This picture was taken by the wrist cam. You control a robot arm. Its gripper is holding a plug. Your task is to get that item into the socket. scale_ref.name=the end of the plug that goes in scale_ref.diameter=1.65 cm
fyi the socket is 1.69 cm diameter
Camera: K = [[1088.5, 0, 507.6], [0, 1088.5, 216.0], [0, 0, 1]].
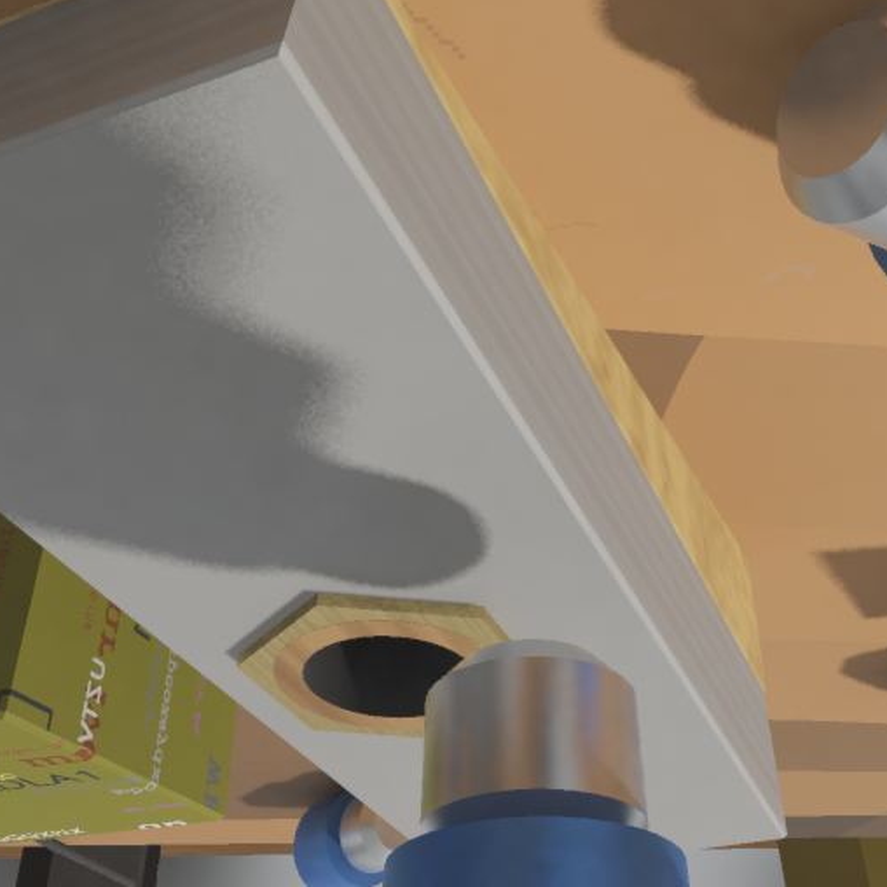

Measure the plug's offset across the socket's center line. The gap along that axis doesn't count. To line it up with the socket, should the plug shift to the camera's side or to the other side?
the other side
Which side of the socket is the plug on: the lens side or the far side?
the lens side
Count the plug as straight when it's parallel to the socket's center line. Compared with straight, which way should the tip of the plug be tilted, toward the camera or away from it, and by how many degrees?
Away from the camera, 2°
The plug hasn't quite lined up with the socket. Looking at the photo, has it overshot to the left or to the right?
It has overshot to the right.
